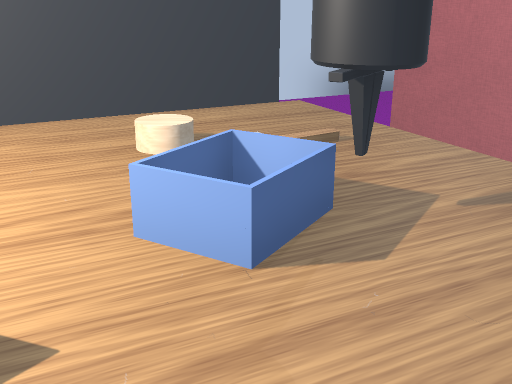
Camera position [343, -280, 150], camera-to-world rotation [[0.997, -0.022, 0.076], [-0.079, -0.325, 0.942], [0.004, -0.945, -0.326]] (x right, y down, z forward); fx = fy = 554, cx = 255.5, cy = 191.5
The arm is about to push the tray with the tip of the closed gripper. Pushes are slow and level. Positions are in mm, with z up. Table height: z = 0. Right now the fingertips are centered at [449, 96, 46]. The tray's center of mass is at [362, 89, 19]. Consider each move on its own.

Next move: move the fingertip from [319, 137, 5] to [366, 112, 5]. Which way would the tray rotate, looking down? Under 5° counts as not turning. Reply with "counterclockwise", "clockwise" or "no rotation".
clockwise

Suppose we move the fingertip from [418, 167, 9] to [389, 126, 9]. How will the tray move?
It slides along with almost no turn.

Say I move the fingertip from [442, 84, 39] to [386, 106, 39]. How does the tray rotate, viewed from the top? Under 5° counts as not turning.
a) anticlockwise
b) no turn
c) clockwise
a
